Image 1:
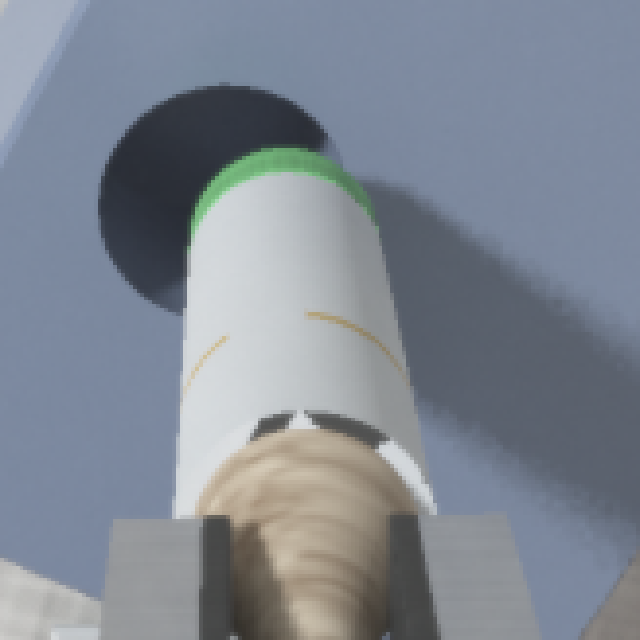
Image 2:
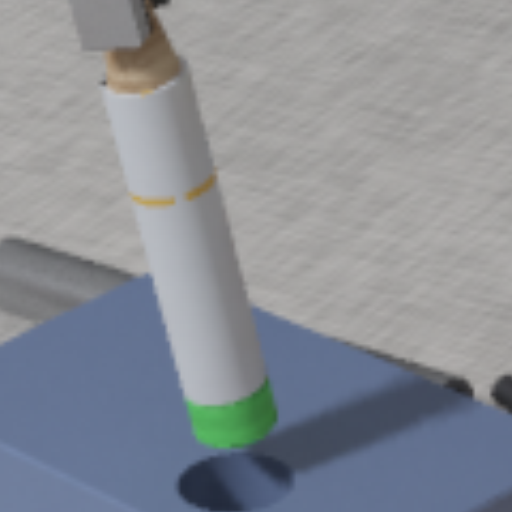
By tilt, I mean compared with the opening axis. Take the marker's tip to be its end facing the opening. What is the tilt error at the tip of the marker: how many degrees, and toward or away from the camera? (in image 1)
9° away from the camera
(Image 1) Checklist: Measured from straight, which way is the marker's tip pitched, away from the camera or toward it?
The tip is pitched 9° away from the camera.
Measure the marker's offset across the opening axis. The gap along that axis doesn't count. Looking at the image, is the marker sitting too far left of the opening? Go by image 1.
No
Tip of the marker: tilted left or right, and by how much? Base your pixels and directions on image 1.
Right by 3°
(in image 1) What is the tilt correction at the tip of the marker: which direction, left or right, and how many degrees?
Left, 3°
